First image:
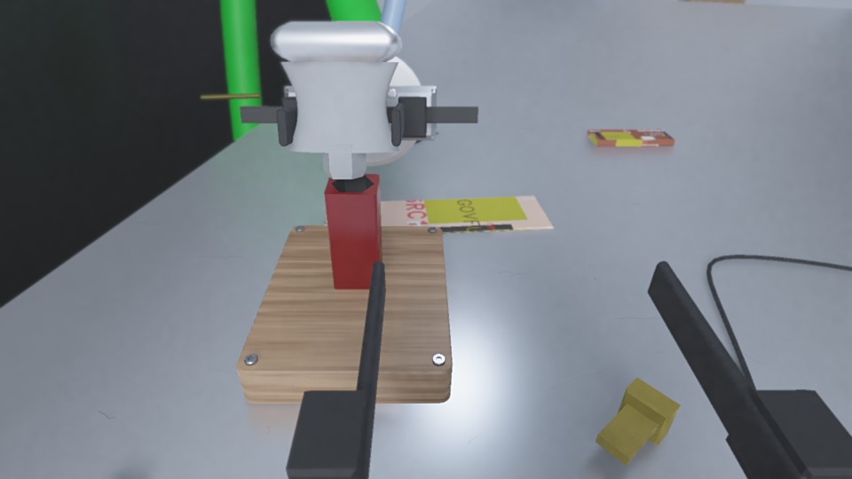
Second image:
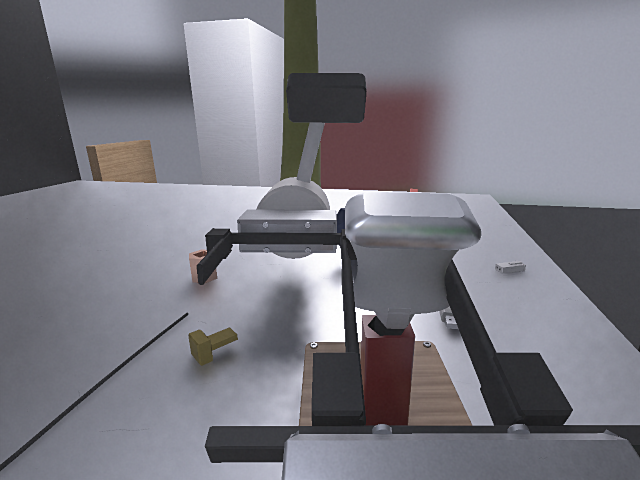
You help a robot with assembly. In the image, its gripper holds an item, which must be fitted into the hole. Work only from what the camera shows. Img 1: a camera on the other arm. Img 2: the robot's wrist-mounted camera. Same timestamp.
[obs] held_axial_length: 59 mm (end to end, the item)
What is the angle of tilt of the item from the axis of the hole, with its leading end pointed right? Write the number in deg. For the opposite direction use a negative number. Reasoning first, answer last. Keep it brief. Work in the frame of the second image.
Leading end at (393, 317)
50 mm back along its center line: (408, 224)
If it were straight, that would be at (400, 210)
The difference has a component of 8.3 px right
At about 2.63 px/mm, that's 8.3 / 2.63 = 3.2 mm
Its upper end leans asin(3.2 / 50) = 4° that way, so its leading end points left
Answer: -4

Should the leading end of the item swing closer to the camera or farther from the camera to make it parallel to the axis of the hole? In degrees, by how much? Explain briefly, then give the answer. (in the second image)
If it were straight, the item would be seen about 59° from end-on
It's seen about 44° from end-on
Its upper end leans 59 - 44 = 15° closer to the camera, so its leading end points farther from the camera
Answer: 15° closer

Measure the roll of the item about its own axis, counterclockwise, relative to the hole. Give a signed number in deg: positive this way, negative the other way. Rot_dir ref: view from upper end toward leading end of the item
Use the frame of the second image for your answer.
-3

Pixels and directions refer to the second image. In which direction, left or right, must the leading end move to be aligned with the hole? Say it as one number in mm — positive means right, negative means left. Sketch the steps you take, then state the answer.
Leading end at (393, 317), hole at (387, 325)
Gap along the axis ≈ 3.6 mm
Pushed straight in, it lands at (393, 324)
Its miss has a component of 6.2 px right
Scale that way ≈ 2.24 px/mm
Offset = 6.2 / 2.24 = 2.8 mm
Answer: -2.8
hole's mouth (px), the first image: (352, 183)
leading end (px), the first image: (345, 176)
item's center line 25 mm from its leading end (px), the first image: (342, 114)
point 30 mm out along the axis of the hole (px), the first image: (347, 114)
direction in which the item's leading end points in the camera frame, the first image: [0.00, 0.95, 0.30]
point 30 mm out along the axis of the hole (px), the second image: (390, 264)
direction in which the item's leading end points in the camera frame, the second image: [0.00, 0.82, 0.57]
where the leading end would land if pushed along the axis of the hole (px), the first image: (345, 184)
